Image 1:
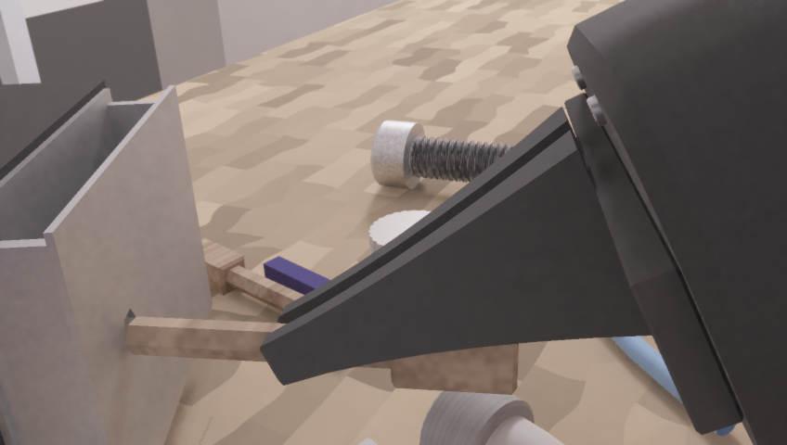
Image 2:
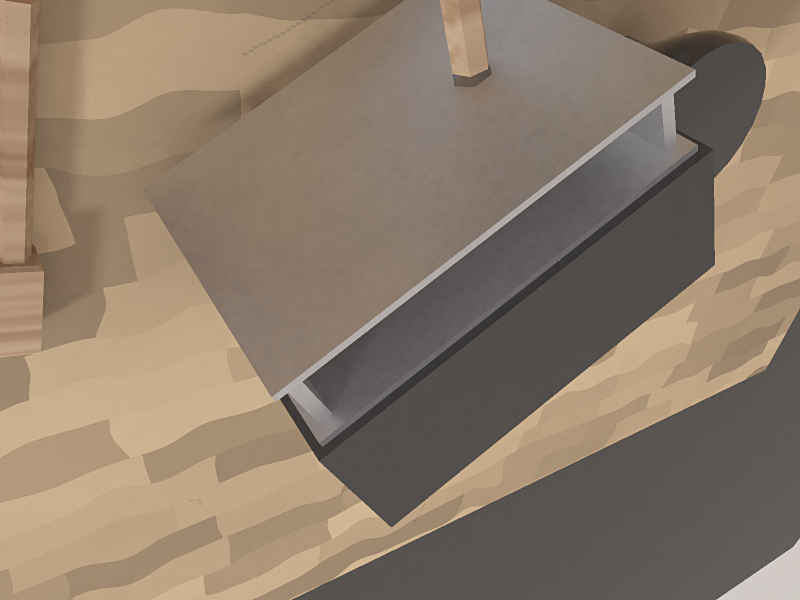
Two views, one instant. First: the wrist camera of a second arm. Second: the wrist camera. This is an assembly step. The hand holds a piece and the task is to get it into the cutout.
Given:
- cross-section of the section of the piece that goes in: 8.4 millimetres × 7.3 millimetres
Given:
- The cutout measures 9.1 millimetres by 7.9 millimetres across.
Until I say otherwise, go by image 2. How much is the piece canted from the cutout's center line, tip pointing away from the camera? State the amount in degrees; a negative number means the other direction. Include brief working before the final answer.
If it were straight, the piece would be seen about 54° from end-on
It's seen about 59° from end-on
Its back end leans 59 - 54 = 5° further from the camera, so its tip points nearer to the camera
So: -5
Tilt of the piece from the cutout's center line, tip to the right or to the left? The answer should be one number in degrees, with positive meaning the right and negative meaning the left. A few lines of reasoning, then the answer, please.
Tip at (470, 65)
10 mm back along its center line: (463, 20)
If it were straight, that would be at (457, 24)
The difference has a component of 7.4 px to the right
At about 5.2 px/mm, that's 7.4 / 5.2 = 1.4 mm
Its back end leans asin(1.4 / 10) = 8° that way, so its tip points to the left
So: -8
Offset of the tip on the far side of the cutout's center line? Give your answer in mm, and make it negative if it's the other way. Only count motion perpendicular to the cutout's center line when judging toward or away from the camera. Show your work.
Image 2: tip at (470, 65), cutout at (472, 73)
Image 1: tip at (134, 335), cutout at (130, 328)
Let g be the gap along the axis, d the offset away from image 2's camera, and s the offset to the right in image 2
s ≈ 0.2 mm
In image 2 it looks 1.6 mm out along the axis: 0.81 g + 0.59 d = 1.6
In image 1 it looks 1.5 mm across the axis (down is positive): 0.99 d + 0.13 s = 1.5
Solving: g = 0.9 mm, d = 1.5 mm
So: 1.5
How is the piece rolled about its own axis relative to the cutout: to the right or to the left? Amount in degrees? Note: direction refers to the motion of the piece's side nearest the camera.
6° left
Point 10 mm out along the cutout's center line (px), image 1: (175, 326)
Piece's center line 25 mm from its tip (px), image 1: (242, 341)
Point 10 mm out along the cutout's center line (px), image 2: (458, 33)
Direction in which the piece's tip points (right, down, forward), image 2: [0.21, 0.65, 0.73]
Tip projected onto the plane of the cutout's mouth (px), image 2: (471, 68)
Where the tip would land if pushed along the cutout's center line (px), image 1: (130, 335)
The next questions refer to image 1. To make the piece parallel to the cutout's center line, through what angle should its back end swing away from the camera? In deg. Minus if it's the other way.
8
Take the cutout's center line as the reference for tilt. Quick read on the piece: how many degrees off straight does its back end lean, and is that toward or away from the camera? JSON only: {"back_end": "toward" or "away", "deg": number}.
{"back_end": "toward", "deg": 8}
